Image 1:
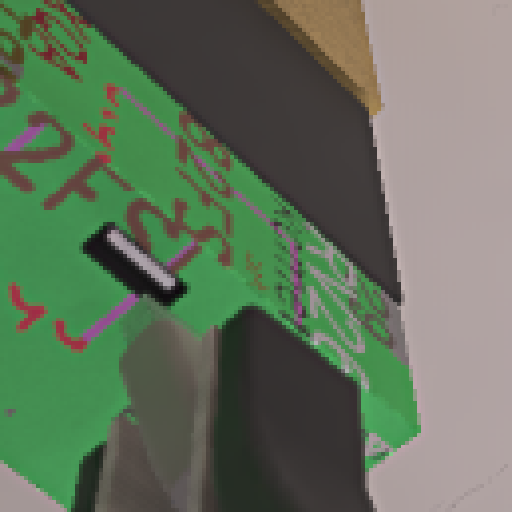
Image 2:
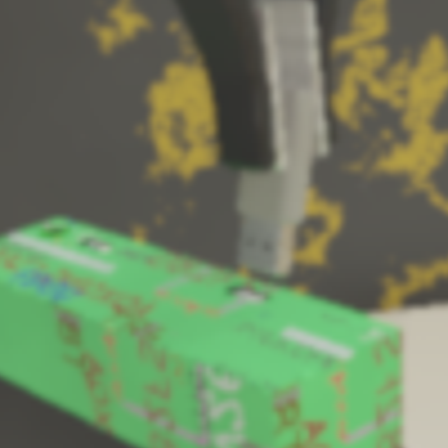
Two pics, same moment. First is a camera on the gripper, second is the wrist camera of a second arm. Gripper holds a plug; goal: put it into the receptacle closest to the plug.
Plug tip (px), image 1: [172, 336]
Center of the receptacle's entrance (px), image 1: [135, 268]
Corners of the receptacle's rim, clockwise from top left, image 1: [77, 247], [110, 219], [191, 288], [159, 315]
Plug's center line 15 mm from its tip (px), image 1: [195, 389]
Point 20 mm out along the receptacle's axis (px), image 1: [125, 367]
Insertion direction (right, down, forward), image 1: [-0.09, -0.50, 0.86]
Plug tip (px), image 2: [262, 269]
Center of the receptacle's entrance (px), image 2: [246, 294]
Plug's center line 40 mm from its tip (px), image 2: [285, 94]
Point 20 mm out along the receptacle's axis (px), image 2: [240, 213]
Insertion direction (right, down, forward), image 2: [0.08, 0.85, 0.53]
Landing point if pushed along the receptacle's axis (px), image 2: [265, 300]
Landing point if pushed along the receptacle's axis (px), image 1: [174, 300]
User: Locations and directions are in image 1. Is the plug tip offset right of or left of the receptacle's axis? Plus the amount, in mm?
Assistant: Right, 4.7 mm
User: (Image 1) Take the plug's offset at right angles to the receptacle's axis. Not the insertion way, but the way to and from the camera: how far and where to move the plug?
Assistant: 4.0 mm closer to the camera
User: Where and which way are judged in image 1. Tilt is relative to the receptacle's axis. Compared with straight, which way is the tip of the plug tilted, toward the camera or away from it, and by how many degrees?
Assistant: Away from the camera, 12°
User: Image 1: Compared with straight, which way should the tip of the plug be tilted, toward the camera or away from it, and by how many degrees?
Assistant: Toward the camera, 12°
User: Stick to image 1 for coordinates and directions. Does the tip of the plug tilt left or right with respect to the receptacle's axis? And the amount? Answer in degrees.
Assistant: Left, 10 degrees
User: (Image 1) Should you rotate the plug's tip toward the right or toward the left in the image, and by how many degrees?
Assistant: Toward the right, 10°
